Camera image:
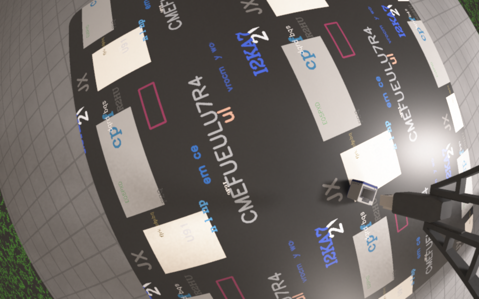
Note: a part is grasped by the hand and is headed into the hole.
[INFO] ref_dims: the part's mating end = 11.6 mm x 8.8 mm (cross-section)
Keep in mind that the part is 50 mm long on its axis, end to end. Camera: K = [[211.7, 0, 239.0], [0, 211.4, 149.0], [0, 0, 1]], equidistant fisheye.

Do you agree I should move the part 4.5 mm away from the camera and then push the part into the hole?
No. Swing the part's tail end 4.2° down in the image, pivoting on its tip. Twist it 16.2° clockwise, as seen from its tail end. Then make that move, and guide it straight in.
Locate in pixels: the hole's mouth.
(367, 193)
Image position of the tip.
(386, 199)
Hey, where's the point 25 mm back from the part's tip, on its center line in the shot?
(412, 204)
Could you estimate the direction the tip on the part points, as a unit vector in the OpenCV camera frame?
[-0.04, 0.08, 1.00]
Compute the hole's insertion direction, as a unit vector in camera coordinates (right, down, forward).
[0.00, 0.02, 1.00]
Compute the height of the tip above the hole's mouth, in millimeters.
28.7
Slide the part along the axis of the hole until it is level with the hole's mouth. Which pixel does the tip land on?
(363, 192)
